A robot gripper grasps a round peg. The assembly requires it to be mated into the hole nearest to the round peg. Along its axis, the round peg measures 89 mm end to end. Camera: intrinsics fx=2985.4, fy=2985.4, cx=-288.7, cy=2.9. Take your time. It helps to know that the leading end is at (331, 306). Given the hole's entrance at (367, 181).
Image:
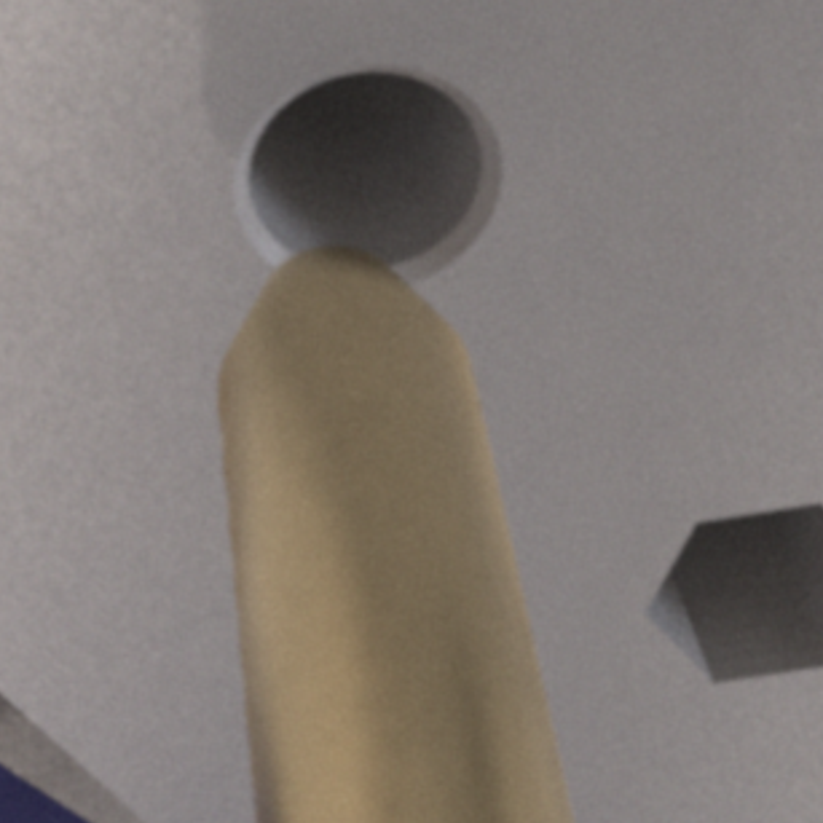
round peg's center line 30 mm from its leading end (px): (396, 719)
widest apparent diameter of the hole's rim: 237 px
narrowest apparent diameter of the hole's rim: 197 px
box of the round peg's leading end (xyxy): [259, 245, 405, 365]
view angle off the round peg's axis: 34°
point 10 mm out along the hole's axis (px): (398, 286)
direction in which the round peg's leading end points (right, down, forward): [0.10, -0.46, 0.88]
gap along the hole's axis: 0.0115 m
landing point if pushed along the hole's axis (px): (300, 184)
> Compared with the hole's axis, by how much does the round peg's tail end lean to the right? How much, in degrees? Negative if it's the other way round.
-3
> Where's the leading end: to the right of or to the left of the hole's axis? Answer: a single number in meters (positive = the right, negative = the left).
-0.0034
